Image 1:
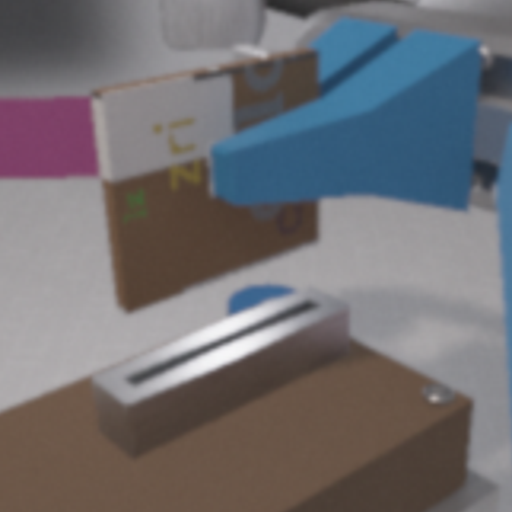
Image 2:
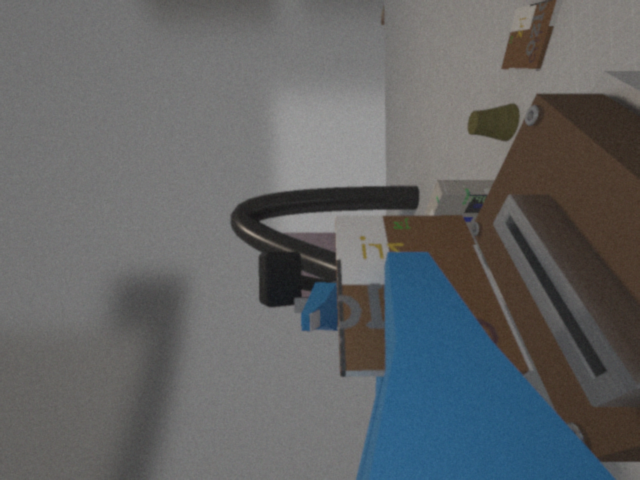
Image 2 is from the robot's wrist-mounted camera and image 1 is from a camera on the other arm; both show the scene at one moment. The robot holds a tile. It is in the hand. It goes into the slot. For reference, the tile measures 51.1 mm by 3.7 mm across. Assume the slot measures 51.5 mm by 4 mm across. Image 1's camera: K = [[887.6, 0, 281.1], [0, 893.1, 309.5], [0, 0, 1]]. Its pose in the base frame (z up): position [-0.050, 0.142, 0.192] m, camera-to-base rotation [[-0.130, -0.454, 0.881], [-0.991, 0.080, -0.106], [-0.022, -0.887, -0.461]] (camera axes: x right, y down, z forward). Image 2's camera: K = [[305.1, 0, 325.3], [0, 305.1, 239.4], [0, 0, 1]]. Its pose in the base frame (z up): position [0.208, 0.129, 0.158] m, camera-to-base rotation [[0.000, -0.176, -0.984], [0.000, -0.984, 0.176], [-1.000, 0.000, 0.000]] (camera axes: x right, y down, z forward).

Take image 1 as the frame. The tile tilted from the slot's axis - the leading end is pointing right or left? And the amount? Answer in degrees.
0 degrees
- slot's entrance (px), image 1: [229, 338]
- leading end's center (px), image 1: [225, 274]
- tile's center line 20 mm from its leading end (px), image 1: [220, 183]
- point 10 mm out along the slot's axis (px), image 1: [227, 298]
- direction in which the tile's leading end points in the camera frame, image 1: [0.02, 0.89, 0.46]
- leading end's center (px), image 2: [488, 280]
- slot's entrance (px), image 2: [543, 280]
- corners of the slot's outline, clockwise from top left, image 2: [509, 214], [605, 371], [593, 377], [504, 223]
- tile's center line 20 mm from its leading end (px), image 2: [418, 280]
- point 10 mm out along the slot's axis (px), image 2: [508, 280]
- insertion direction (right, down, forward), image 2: [1.00, 0.00, 0.00]
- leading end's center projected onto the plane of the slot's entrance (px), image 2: [543, 280]
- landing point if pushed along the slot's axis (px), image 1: [229, 338]
